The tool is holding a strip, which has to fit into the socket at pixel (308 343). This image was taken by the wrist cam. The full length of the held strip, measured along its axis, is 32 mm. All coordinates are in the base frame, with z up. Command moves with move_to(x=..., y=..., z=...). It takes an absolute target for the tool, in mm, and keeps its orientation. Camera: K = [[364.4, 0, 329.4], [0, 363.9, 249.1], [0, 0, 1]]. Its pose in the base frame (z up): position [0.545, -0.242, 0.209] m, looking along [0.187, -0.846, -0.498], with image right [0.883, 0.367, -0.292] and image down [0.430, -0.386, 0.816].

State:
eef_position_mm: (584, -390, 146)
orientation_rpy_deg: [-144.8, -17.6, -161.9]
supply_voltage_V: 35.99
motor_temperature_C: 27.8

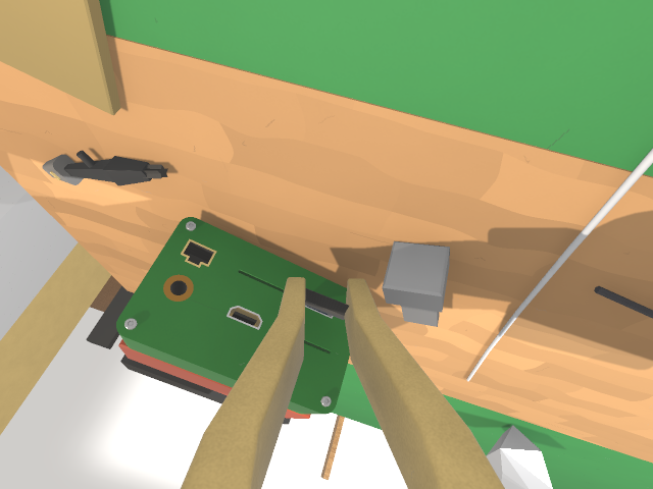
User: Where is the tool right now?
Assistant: (584, -390, 146)
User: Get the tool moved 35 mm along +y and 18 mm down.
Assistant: move_to(x=584, y=-355, z=128)
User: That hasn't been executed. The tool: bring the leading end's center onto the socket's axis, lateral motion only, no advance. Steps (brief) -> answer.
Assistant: Now at (584, -390, 146)
Move by (-1, 0, 17)
x: 584 - 1 = 583
y: -390 + 0 = -390
z: 146 + 17 = 163
So: move_to(x=583, y=-390, z=163)
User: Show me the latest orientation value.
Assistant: [-144.8, -17.6, -161.9]
